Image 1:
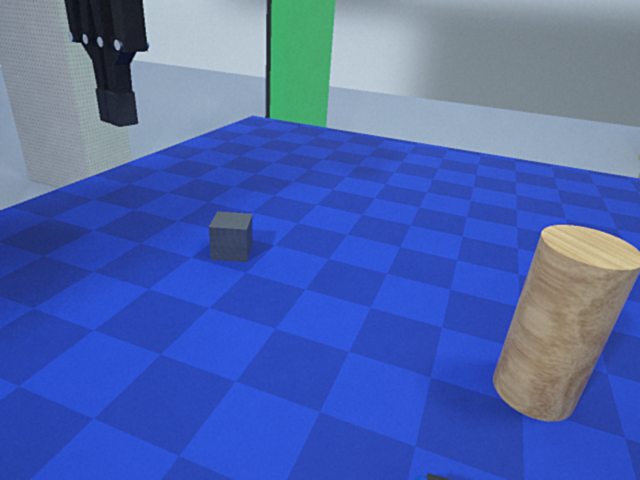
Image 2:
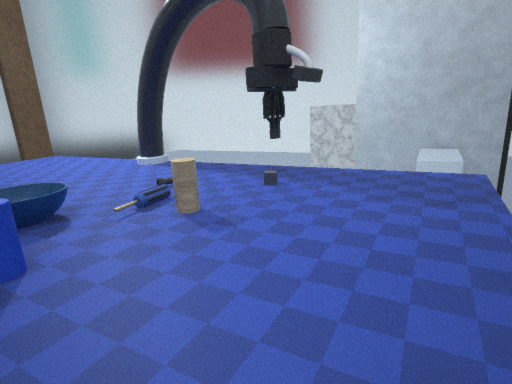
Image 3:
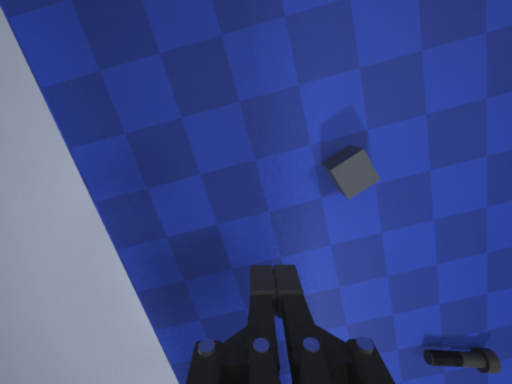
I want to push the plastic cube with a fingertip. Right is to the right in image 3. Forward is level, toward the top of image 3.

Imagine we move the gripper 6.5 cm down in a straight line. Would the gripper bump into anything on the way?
No.
